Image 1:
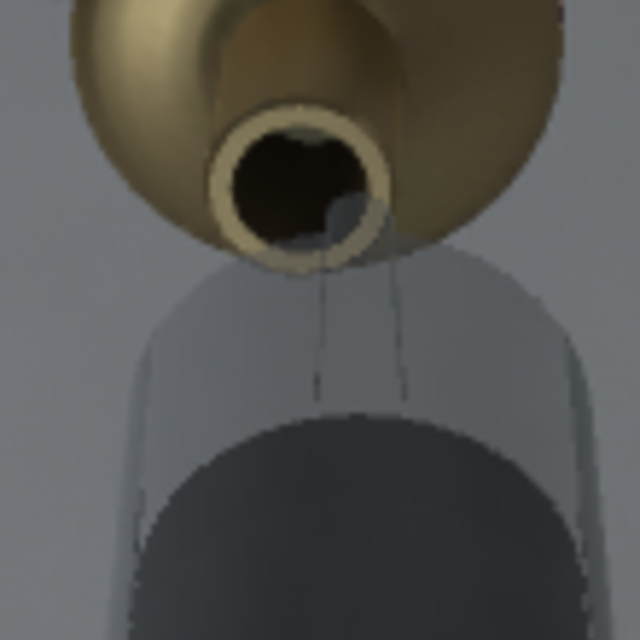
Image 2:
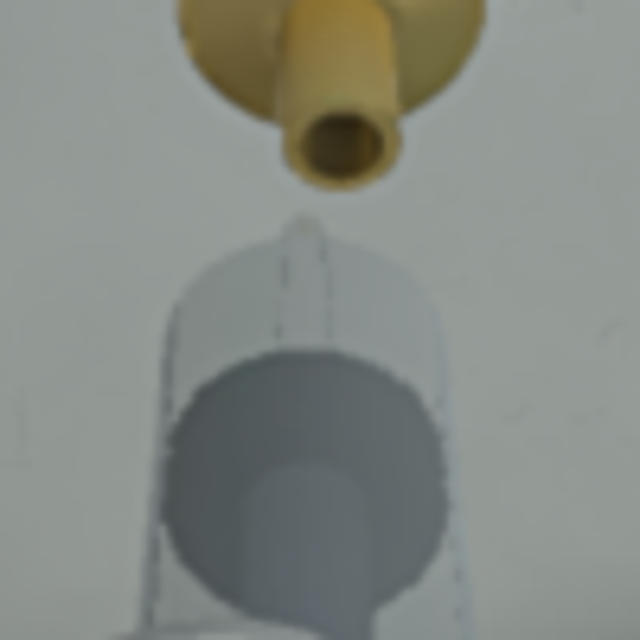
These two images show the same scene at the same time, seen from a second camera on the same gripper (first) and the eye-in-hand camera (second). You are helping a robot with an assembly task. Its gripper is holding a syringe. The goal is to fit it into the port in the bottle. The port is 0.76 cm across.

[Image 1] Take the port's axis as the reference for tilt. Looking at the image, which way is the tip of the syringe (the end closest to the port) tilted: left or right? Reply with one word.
left
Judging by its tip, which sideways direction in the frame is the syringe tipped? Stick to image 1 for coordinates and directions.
Left
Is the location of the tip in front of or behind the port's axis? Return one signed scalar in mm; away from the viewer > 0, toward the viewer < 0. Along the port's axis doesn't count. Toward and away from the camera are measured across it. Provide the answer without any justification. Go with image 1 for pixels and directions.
-2.4
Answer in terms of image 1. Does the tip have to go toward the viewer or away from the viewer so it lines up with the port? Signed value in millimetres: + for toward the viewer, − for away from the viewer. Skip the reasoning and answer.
-2.4
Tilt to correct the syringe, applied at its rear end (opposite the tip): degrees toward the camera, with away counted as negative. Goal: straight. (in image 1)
7°
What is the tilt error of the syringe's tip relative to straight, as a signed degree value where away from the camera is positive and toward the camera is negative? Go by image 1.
-7°
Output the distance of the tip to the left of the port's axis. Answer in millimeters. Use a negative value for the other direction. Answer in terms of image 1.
-3.3
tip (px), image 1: x=359, y=221
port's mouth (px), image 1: x=300, y=189
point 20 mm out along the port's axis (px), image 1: x=282, y=348
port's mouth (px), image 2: x=341, y=146
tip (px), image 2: x=305, y=231
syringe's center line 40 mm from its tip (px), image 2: x=305, y=527
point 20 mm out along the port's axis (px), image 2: x=352, y=294
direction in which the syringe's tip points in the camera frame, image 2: [0.01, -0.49, 0.87]
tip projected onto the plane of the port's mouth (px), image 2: x=302, y=166
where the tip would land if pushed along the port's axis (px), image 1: x=363, y=154
